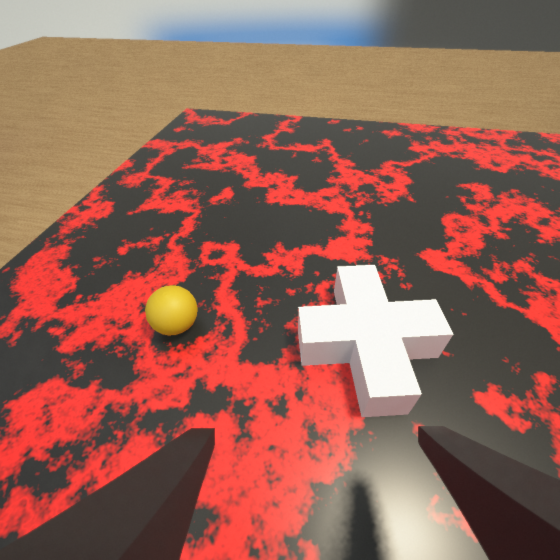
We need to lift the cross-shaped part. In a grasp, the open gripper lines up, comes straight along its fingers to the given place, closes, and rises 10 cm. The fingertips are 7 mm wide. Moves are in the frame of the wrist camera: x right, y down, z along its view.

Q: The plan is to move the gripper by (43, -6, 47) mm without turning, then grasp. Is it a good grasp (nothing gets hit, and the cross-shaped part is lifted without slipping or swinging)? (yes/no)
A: yes

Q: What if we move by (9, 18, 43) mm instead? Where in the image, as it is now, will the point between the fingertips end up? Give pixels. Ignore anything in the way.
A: (325, 431)

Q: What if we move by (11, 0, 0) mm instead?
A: (347, 435)

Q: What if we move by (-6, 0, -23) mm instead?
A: (302, 473)

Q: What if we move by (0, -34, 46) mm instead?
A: (305, 320)

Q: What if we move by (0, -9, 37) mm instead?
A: (307, 377)

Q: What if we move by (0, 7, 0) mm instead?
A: (316, 454)

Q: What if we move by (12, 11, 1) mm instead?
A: (349, 466)

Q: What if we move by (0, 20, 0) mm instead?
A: (316, 492)
